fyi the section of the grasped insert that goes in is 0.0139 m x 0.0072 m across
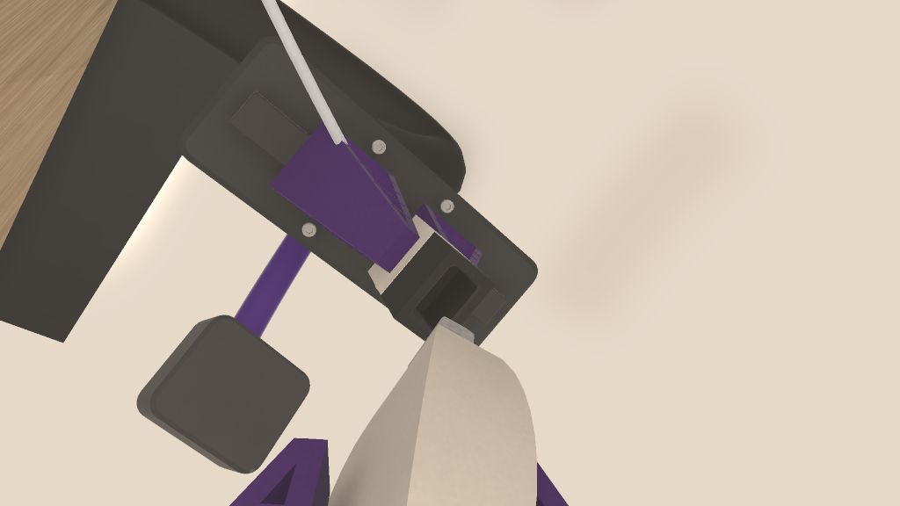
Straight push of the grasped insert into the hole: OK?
Not yet. Tilt the grasped insert's tail end 21° to the right and 8° toward the top of the picture, pivoting on its tip. Twist it 12° clockwise, as seen from its tail end. Move the grasped insert 8 mm to the right and 1 mm toward the bottom of the picture. Then guide it straight in.
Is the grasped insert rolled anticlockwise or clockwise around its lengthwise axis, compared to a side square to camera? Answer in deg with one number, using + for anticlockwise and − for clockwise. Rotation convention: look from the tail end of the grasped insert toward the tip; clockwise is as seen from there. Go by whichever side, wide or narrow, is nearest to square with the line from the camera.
-24
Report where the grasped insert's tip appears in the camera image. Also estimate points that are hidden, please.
(441, 342)
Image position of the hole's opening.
(445, 300)
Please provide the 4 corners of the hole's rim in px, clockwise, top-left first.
(453, 264), (480, 286), (437, 336), (409, 315)
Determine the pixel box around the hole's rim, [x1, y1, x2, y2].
[409, 264, 480, 336]
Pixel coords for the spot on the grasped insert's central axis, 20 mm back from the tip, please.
(432, 409)
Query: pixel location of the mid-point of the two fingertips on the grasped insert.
(411, 471)
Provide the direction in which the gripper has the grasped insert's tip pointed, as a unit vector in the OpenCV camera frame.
[0.07, -0.41, 0.91]
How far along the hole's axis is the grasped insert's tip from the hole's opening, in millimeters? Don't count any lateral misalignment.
24 mm
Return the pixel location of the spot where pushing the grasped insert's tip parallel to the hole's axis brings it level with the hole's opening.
(413, 300)
